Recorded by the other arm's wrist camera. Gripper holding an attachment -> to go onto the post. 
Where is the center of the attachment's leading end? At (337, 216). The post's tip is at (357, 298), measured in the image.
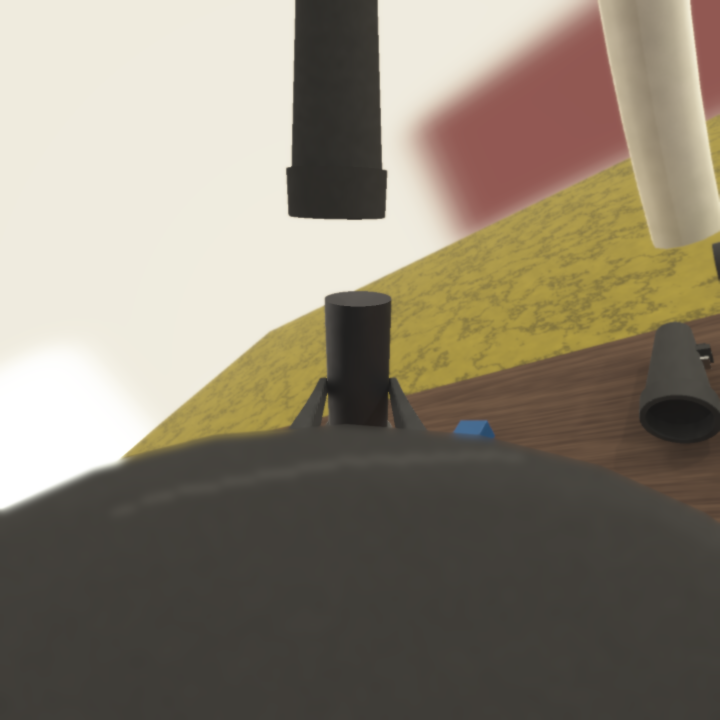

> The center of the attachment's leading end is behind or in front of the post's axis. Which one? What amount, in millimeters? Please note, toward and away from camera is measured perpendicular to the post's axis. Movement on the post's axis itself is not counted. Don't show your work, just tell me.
in front, 1 mm
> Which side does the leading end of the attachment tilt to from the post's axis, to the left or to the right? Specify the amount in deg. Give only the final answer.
left, 1°
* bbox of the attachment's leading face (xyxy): [288, 214, 385, 219]
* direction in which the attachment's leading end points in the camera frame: [-0.02, 0.92, 0.40]
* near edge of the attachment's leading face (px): (335, 219)
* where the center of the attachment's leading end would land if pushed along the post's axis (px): (339, 299)
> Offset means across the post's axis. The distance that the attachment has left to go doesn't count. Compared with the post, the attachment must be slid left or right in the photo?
Right
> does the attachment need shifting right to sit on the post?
yes
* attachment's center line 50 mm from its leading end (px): (336, 12)
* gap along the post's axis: 26 mm
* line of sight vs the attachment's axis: 87°
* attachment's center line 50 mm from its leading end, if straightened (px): (332, 14)
